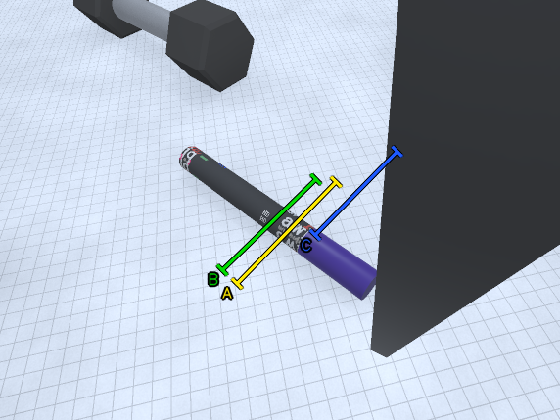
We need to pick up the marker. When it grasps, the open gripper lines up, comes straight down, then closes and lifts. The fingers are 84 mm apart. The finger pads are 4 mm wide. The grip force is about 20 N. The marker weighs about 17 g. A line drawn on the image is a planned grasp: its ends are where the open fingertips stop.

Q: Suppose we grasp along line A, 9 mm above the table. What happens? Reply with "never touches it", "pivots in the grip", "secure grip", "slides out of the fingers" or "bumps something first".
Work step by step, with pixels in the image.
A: Open fingertips: [237, 283] and [336, 181]
Way in: clear.
The fingers overlap it by 7 mm from their tips.
Width at the pads: 15 mm
Once gripped, the pads press on it about 15° from head-on.
Weight: about 17 g
Center of mass: [267, 212], 18 mm horizontally from the middle of where it's gripped
The pads can hold that.
Answer: secure grip
